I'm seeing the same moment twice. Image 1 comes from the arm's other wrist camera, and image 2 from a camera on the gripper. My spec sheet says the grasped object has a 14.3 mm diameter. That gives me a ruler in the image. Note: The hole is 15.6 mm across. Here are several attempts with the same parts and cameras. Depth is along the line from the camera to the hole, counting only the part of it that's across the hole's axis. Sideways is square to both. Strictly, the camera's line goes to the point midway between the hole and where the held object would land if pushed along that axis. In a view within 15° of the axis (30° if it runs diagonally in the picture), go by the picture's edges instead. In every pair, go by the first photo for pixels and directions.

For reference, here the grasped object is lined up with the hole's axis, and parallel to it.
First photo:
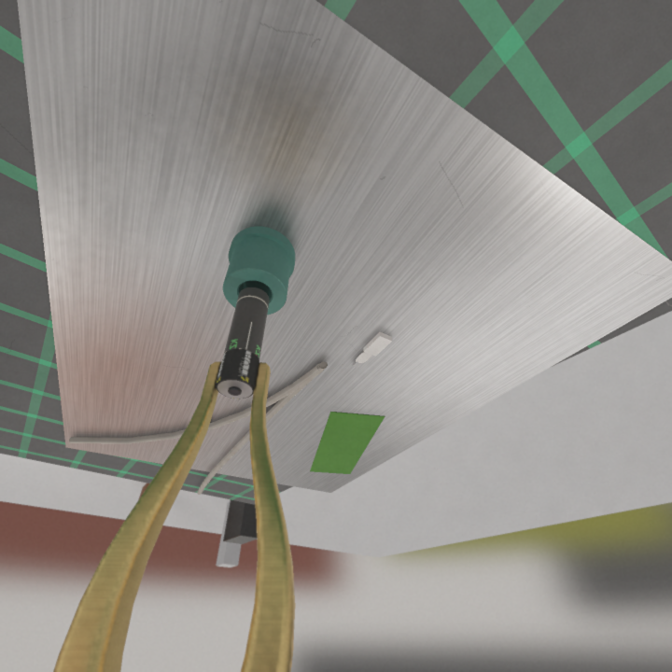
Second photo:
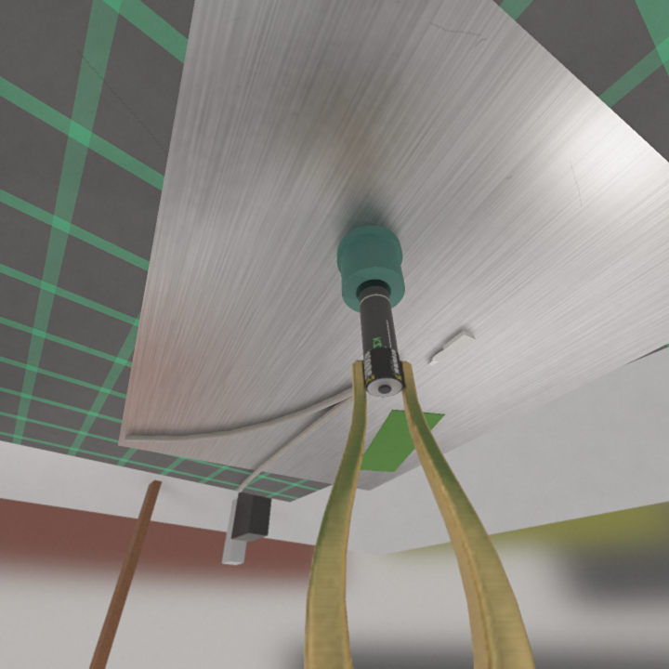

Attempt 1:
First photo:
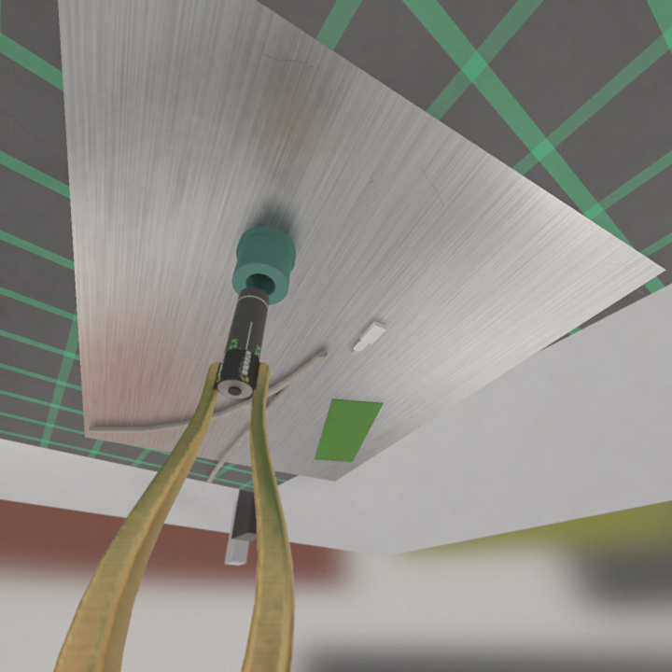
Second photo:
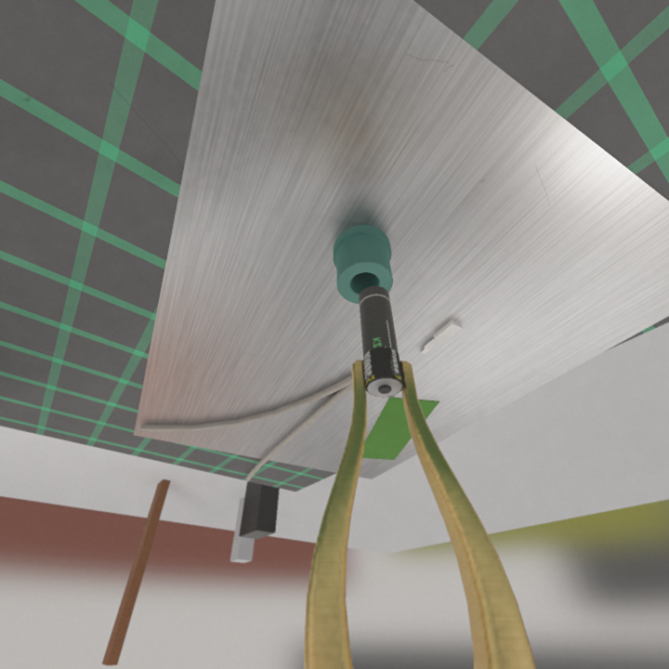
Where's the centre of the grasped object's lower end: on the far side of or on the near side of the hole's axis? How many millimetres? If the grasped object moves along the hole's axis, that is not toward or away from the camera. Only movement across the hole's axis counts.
11.7 mm to the near side

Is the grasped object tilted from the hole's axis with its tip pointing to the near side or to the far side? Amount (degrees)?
0 degrees

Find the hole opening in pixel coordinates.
[260, 285]

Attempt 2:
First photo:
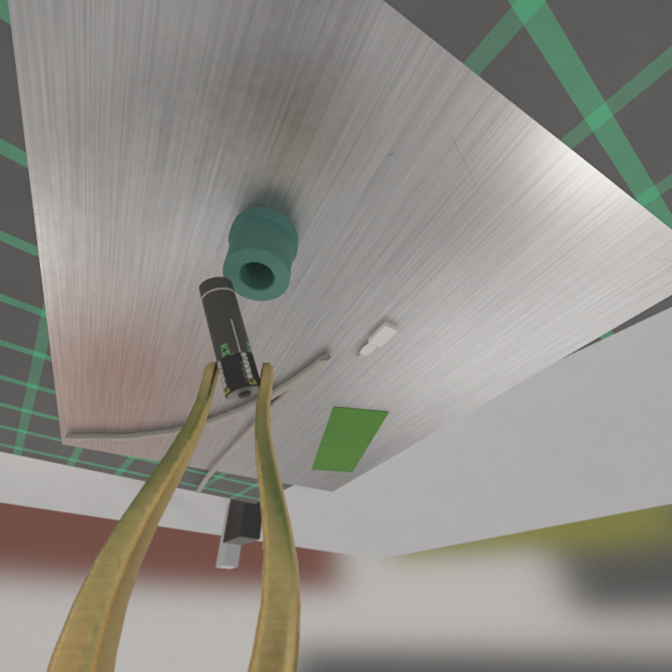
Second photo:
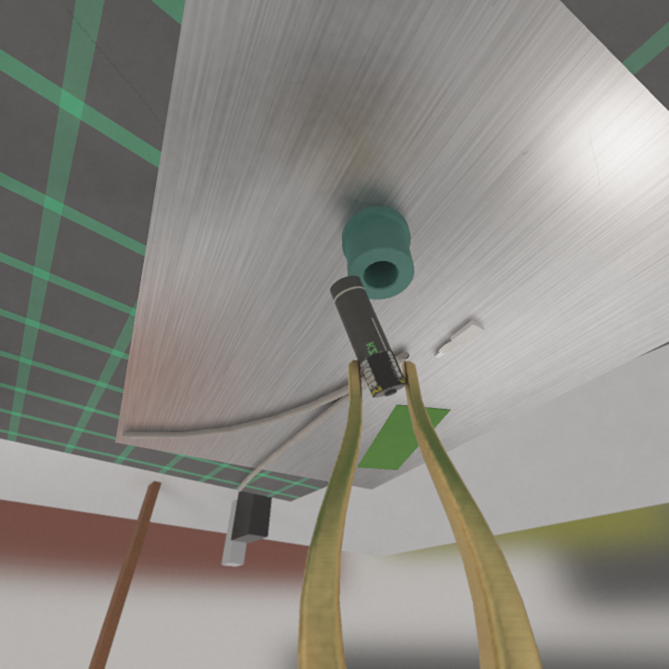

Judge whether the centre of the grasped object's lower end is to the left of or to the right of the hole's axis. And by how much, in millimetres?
15.7 mm left

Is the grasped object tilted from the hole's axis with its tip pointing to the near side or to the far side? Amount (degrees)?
10 degrees to the near side

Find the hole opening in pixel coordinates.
[256, 277]
